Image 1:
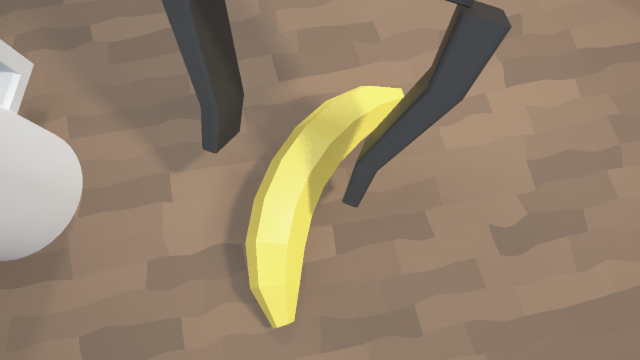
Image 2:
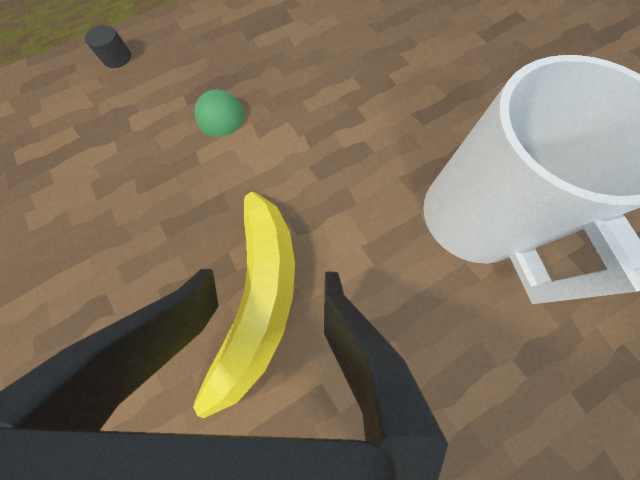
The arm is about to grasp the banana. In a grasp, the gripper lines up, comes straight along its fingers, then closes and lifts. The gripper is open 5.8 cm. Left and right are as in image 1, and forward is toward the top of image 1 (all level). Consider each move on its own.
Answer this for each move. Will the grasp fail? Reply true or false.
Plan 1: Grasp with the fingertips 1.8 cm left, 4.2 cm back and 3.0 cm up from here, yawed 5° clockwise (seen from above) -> true
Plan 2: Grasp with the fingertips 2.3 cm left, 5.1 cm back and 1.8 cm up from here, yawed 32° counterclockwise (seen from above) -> true
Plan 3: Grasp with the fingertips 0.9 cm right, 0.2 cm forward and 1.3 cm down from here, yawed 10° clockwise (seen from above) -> false
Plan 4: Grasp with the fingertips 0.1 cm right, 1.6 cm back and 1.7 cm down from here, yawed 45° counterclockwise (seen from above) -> true
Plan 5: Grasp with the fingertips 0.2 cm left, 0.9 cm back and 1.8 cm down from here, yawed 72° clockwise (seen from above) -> true
